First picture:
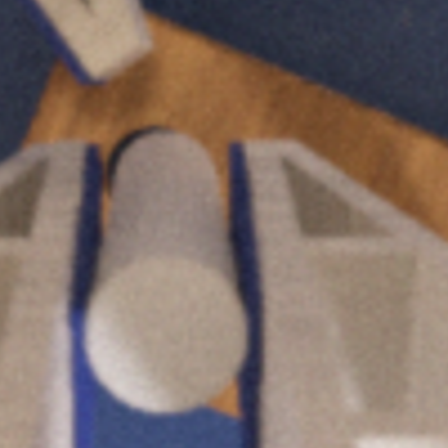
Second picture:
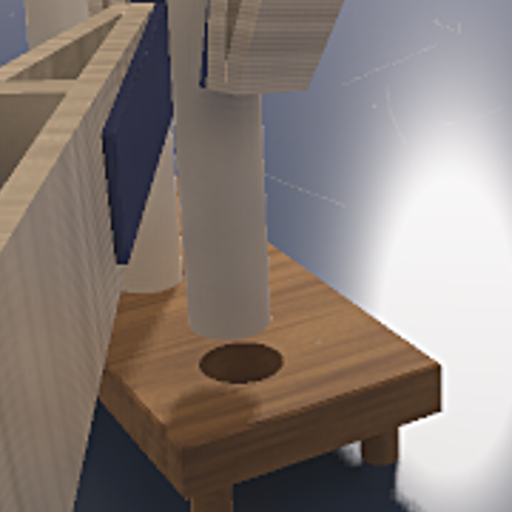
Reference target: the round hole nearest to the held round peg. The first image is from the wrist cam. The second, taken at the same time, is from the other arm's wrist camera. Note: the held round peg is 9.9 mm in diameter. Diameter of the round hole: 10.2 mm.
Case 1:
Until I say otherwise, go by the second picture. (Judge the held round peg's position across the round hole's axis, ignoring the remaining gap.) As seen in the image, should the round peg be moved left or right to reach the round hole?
Right
